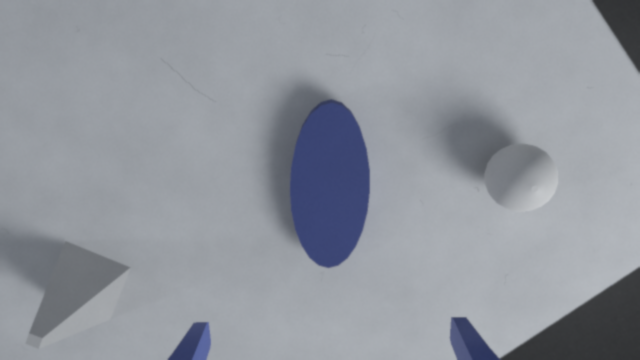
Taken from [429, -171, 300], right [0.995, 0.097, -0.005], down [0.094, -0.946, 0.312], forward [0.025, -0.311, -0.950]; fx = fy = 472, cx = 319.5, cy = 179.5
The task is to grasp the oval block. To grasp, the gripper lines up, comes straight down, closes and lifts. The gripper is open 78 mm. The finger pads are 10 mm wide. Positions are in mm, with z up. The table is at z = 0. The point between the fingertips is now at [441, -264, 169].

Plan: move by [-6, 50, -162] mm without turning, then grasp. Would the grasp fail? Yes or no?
Yes

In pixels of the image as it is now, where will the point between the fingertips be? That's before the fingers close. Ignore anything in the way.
[324, 99]

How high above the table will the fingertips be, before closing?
7 mm

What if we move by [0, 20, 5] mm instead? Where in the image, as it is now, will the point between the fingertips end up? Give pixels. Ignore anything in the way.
[336, 283]

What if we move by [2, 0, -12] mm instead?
[334, 309]

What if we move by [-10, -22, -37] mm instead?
[299, 319]

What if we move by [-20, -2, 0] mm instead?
[267, 329]
